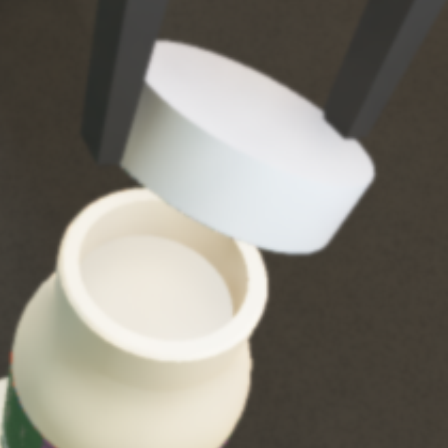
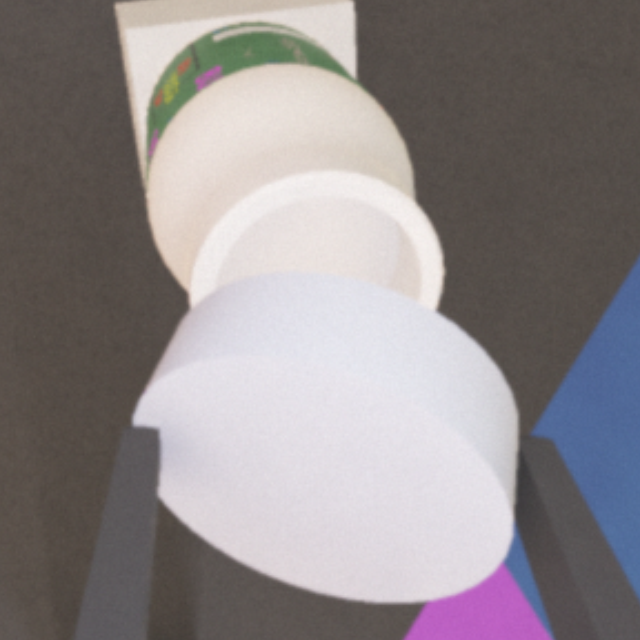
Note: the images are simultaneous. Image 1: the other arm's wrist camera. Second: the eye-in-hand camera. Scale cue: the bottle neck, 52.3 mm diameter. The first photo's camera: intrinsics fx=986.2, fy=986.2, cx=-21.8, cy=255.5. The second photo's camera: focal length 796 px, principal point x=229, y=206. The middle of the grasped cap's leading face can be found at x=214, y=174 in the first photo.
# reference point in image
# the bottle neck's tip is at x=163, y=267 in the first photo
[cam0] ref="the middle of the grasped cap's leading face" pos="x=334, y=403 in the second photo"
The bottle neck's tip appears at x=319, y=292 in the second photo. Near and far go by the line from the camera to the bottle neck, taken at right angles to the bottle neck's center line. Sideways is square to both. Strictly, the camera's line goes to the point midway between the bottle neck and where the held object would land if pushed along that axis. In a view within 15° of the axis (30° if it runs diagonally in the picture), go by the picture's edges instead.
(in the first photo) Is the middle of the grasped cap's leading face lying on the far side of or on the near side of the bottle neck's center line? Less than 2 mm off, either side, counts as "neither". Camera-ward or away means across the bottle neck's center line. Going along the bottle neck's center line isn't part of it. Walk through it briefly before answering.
The first photo: leading end at x=214, y=174, bottle neck at x=163, y=267
The second photo: leading end at x=334, y=403, bottle neck at x=319, y=292
Let g be the gap along the axis, d the offset away from the first photo's camera, and s the offset to the right in the first photo
s ≈ 3.7 mm
In the first photo it looks 23.2 mm out along the axis: 0.6 g + 0.8 d - 0.01 s = 23.2
In the second photo it looks -4.5 mm across the axis (right is positive): -0.88 d - 0.48 s = -4.5
Solving: g = 34.6 mm, d = 3.1 mm
Final answer: Far side
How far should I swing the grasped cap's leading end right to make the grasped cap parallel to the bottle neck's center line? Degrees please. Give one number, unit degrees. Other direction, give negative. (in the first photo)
+10
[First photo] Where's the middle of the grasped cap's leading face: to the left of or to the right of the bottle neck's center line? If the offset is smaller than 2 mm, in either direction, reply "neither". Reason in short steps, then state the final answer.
Leading end at x=214, y=174, bottle neck at x=163, y=267
Gap along the axis ≈ 34.7 mm
Pushed straight on, it lands at x=180, y=262
Its miss has a component of 14.9 px right
Scale that way ≈ 4.06 px/mm
Offset = 14.9 / 4.06 = 3.7 mm
Final answer: Right
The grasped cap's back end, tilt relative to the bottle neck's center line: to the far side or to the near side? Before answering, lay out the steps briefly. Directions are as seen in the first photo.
If it were straight, the grasped cap would be seen about 43° from end-on
It's seen about 70° from end-on
Its back end leans 70 - 43 = 27° to the far side, so its leading end points to the near side
Final answer: Far side
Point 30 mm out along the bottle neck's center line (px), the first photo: x=190, y=191
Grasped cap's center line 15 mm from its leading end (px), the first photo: x=248, y=117
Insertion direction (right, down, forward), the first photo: [-0.05, 0.57, 0.82]
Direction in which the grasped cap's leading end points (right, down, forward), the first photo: [-0.37, 0.77, 0.51]
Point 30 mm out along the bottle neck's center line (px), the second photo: x=356, y=383
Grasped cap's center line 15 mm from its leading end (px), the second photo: x=312, y=480
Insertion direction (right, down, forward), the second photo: [-0.11, -0.41, 0.91]
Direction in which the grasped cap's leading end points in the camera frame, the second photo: [0.32, -0.59, 0.74]
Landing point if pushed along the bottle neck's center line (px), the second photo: x=295, y=294
